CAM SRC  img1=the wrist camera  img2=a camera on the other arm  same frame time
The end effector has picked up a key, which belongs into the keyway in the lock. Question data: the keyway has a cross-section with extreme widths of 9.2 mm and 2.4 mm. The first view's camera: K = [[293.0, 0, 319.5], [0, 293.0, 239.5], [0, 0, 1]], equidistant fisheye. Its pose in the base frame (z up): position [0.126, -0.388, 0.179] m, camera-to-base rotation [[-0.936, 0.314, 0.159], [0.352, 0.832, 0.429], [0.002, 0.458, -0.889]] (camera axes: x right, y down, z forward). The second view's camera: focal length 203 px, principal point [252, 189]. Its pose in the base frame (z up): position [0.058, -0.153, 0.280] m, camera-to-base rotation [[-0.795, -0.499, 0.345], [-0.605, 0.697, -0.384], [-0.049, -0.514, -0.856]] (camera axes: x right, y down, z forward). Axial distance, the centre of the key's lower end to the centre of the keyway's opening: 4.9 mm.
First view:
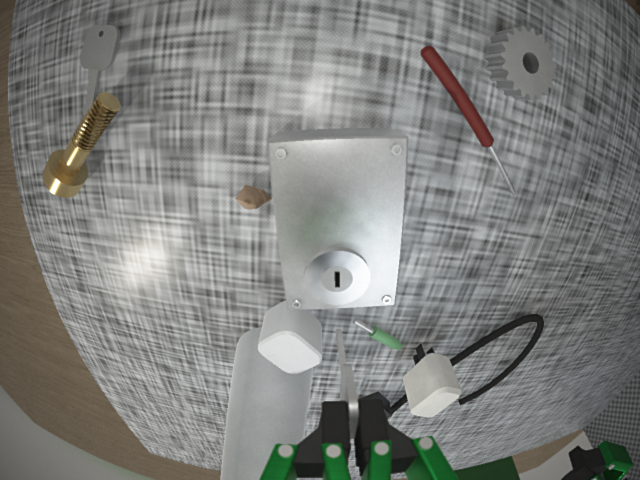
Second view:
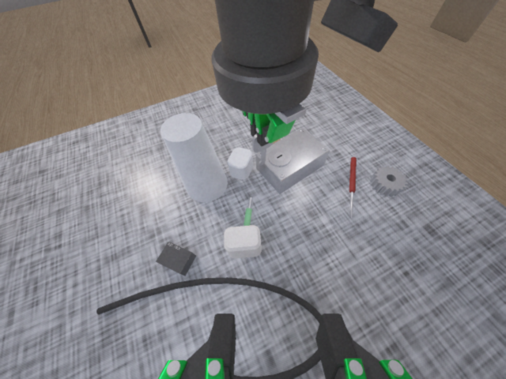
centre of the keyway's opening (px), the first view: [337, 279]
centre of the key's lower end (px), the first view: [338, 331]
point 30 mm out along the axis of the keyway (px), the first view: [341, 323]
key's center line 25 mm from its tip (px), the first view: [343, 368]
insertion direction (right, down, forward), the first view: [0.00, -0.46, 0.89]
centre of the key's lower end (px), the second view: [261, 164]
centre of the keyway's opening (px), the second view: [279, 156]
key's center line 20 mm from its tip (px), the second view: [262, 154]
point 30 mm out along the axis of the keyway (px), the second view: [281, 140]
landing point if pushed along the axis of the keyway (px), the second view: [261, 166]
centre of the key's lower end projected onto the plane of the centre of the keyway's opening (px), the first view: [337, 324]
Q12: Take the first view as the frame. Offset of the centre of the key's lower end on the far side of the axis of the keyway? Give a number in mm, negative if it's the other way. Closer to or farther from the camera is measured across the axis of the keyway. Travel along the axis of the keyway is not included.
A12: 29.4
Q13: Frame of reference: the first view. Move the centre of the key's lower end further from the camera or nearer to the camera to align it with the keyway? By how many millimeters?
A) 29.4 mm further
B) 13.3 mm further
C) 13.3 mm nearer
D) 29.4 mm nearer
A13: D
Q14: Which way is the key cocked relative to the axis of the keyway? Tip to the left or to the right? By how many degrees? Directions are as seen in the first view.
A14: 2.7° left
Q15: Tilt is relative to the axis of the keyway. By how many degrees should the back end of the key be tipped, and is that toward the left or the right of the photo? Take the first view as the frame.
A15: 2.7°, toward the left.
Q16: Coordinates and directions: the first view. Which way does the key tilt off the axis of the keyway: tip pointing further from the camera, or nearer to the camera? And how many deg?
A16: 1.7° further
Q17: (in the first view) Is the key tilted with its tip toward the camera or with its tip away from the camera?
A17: It's tilted 1.7° with its tip away from the camera.
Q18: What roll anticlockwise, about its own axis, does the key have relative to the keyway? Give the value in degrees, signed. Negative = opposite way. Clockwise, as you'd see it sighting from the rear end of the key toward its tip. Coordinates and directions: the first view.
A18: -3.0
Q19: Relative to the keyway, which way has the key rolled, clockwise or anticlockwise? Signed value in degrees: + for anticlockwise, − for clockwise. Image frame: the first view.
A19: -3.0
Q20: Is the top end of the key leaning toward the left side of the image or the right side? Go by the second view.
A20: Right side
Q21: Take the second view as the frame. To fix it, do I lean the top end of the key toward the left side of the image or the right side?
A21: Left side
